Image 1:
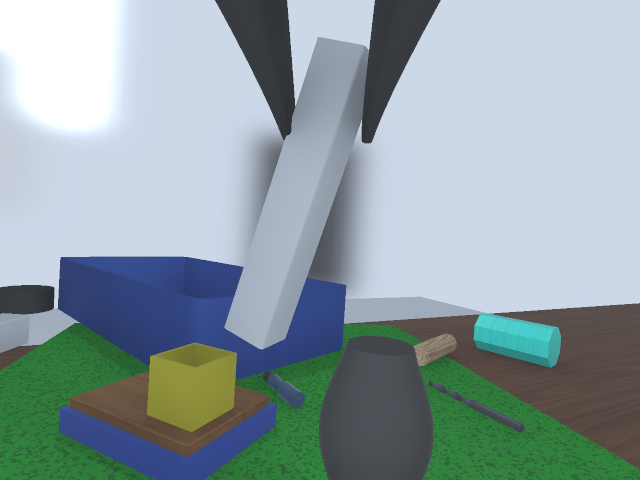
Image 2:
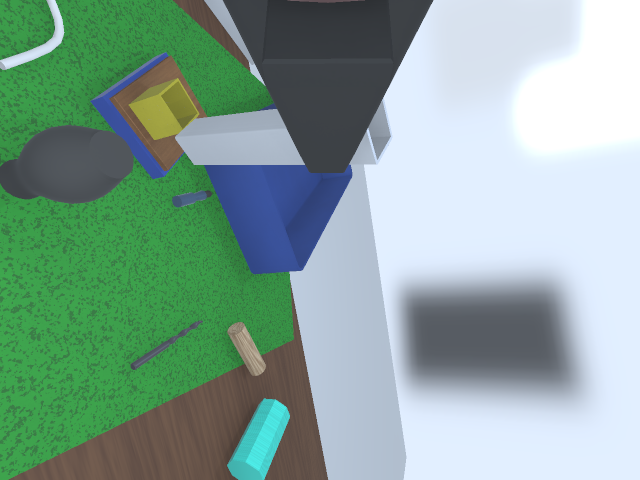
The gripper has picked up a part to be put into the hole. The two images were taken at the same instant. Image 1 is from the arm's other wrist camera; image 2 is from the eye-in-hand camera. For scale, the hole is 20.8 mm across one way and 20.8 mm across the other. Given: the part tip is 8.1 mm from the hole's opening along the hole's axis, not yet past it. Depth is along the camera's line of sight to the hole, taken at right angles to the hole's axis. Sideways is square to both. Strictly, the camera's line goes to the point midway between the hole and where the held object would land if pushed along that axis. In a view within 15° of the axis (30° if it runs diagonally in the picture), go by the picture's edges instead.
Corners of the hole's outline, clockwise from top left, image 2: (160, 95), (178, 80), (197, 113), (182, 129)
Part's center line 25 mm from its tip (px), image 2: (224, 140)

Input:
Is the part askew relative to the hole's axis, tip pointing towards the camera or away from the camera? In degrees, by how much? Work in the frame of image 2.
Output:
16 degrees away

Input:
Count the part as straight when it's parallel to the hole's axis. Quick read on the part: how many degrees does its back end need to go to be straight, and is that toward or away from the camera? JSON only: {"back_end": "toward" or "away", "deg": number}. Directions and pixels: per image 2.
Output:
{"back_end": "away", "deg": 16}
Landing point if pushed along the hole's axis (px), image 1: (254, 351)
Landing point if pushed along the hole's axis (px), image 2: (185, 144)
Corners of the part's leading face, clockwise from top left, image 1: (222, 327), (250, 318), (286, 338), (261, 350)
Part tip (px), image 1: (255, 332)

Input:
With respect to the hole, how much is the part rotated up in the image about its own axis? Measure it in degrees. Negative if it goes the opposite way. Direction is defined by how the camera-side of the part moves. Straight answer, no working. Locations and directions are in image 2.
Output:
-2
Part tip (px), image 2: (195, 142)
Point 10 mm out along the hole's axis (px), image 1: (196, 329)
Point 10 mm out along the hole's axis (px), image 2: (193, 100)
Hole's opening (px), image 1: (195, 354)

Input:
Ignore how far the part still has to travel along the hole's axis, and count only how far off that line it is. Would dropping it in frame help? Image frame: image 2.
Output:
No

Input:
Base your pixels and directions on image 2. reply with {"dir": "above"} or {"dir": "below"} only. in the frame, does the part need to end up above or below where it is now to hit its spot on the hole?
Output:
{"dir": "above"}
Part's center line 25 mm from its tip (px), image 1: (273, 278)

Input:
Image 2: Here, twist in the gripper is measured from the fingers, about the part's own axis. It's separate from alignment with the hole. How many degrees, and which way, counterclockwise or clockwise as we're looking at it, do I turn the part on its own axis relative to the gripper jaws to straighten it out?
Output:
24 degrees counterclockwise

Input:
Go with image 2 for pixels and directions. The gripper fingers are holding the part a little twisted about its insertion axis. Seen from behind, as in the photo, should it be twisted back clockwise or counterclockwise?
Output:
Counterclockwise
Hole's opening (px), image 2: (180, 105)

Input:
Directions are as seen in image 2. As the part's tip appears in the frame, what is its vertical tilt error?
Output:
Tip tilted up
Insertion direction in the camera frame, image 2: [-0.93, 0.10, 0.36]
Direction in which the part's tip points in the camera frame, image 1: [-0.33, 0.93, 0.15]
